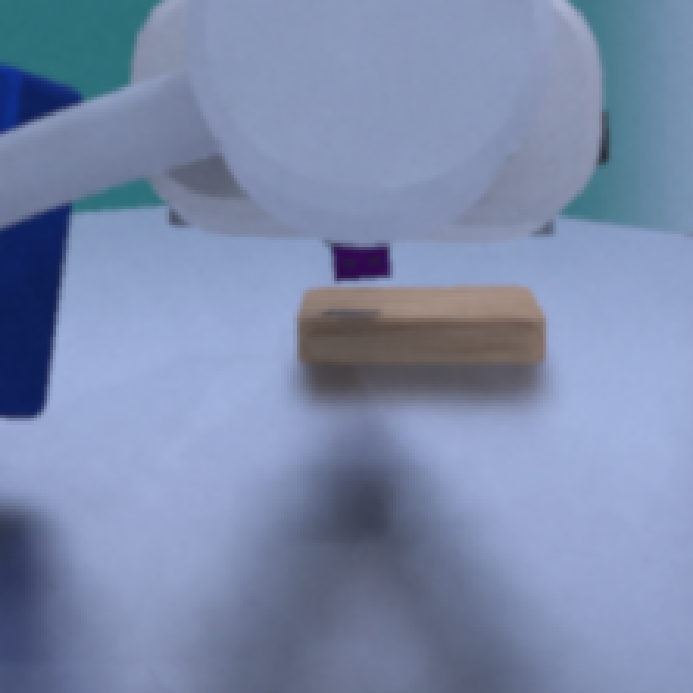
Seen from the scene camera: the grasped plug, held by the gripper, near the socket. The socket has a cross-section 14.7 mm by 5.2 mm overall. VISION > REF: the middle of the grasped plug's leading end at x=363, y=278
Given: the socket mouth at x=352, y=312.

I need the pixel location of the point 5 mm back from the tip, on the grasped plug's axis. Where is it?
x=361, y=258

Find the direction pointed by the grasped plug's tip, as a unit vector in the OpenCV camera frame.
[0.10, 1.00, 0.02]

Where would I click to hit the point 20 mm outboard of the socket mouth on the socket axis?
x=350, y=230

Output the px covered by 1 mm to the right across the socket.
4.1

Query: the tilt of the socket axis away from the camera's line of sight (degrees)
79°

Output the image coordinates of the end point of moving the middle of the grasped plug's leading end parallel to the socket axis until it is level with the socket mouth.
x=364, y=312

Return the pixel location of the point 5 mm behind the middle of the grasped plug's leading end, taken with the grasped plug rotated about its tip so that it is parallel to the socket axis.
x=362, y=258

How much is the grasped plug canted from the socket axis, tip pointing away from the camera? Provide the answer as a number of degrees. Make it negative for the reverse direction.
-3

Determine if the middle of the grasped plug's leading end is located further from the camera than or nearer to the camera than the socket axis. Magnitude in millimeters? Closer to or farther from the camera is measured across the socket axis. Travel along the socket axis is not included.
Can't tell exactly from this view: probably between 13.0 mm nearer and 5.0 mm further. A closer look or another angle would help.

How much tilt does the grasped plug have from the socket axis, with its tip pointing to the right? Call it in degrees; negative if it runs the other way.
4

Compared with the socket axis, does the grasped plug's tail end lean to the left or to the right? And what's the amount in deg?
left, 4°
